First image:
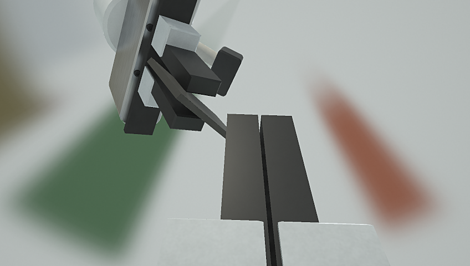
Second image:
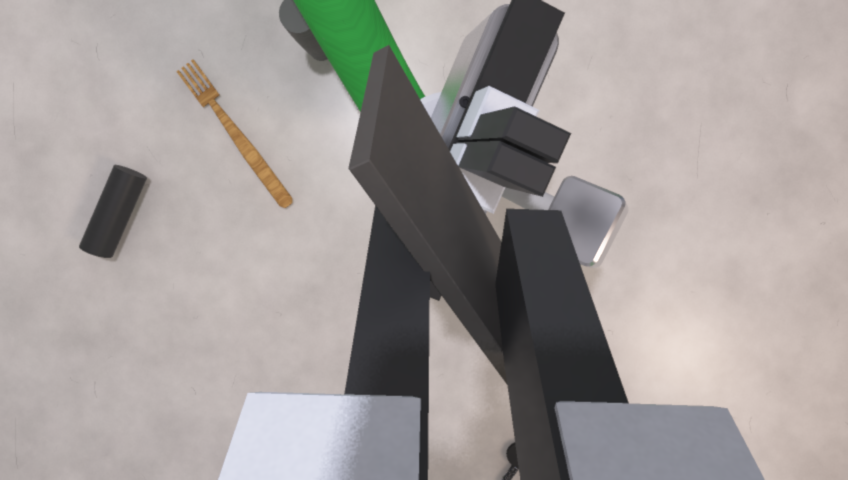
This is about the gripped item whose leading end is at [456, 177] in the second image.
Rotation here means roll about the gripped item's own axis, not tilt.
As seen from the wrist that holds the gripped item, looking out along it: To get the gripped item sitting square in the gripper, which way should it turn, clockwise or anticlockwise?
clockwise
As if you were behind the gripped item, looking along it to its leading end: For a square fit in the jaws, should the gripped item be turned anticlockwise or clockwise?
clockwise
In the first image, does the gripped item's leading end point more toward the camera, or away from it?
toward
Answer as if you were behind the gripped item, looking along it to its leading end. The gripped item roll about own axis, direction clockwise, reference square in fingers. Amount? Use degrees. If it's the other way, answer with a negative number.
-29.3
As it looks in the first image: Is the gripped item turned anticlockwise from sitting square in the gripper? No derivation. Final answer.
no
